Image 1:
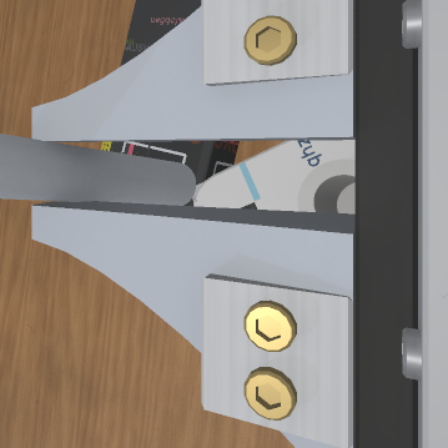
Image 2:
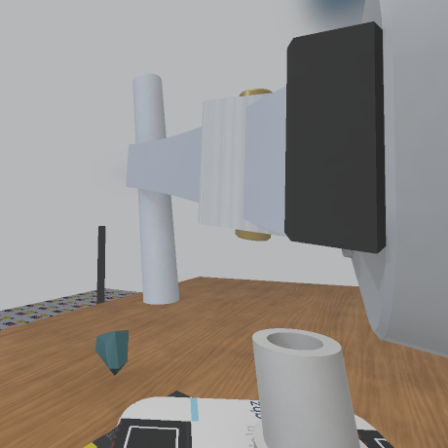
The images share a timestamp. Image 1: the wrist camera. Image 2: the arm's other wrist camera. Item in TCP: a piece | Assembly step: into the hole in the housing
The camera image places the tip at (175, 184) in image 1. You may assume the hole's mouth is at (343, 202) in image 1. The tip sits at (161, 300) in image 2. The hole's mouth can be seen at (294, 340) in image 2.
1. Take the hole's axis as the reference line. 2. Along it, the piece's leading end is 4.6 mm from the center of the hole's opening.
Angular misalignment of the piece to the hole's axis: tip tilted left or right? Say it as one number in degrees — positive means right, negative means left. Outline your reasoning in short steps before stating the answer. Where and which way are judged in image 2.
Tip at (161, 300)
50 mm back along its center line: (150, 135)
If it were straight, that would be at (155, 134)
The difference has a component of 4.5 px left
At about 2.96 px/mm, that's 4.5 / 2.96 = 1.5 mm
Its tail end leans asin(1.5 / 50) = 2° that way, so its tip points right
Answer: +2
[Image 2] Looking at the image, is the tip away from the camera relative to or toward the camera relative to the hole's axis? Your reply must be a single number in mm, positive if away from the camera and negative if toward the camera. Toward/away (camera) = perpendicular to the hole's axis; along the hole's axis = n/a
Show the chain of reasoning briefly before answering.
Image 2: tip at (161, 300), hole at (294, 340)
Image 1: tip at (175, 184), hole at (343, 202)
Let g be the gap along the axis, d the offset away from image 2's camera, and s the offset to the right in image 2
s ≈ -30.7 mm
In image 2 it looks 6.4 mm out along the axis: 0.96 g + 0.27 d + 0.06 s = 6.4
In image 1 it looks 2.1 mm across the axis (down is positive): -0.89 d - 0.46 s = 2.1
Solving: g = 4.8 mm, d = 13.5 mm
Answer: +13.5
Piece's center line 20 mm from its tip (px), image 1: (123, 179)
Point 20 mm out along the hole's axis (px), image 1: (311, 197)
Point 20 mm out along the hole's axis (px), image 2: (279, 242)
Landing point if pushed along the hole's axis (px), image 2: (162, 318)
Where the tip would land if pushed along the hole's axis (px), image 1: (185, 185)
